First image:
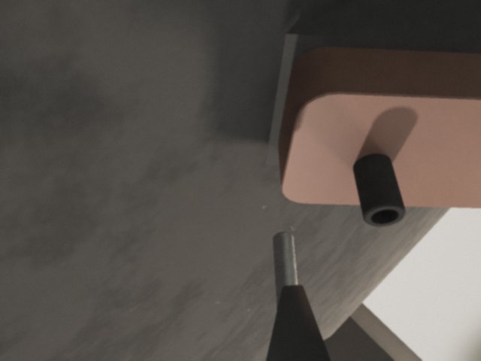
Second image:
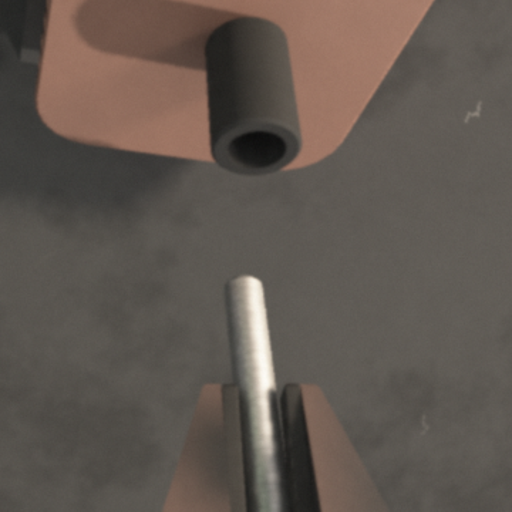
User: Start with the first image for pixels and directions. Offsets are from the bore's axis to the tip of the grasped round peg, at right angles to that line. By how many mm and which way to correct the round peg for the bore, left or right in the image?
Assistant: 24.2 mm right
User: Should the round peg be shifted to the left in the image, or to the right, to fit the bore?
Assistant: It should be shifted to the right.
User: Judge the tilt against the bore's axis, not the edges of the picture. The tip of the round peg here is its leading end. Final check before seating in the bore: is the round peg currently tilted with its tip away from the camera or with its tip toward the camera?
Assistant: It is tilted with its tip 2° toward the camera.
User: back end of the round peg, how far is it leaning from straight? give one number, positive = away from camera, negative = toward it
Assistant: +2°
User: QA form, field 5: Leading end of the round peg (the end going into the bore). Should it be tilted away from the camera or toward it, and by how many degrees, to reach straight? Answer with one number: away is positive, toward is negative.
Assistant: 2°
